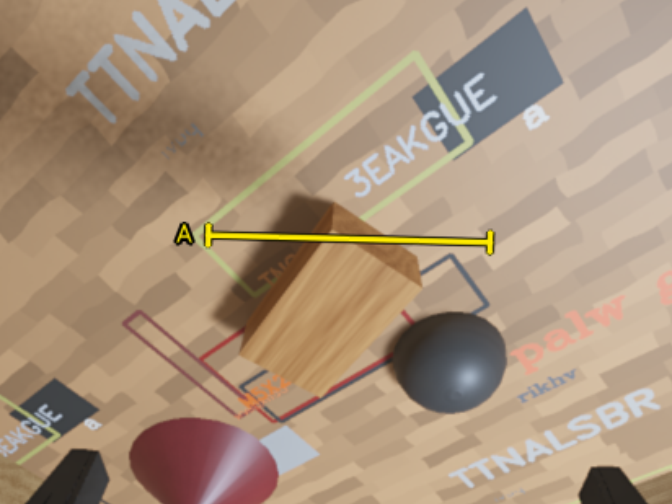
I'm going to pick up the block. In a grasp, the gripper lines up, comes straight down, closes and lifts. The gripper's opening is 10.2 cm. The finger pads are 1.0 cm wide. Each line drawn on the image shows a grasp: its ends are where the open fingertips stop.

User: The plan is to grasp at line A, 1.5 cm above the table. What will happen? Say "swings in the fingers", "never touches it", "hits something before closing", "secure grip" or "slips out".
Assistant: slips out
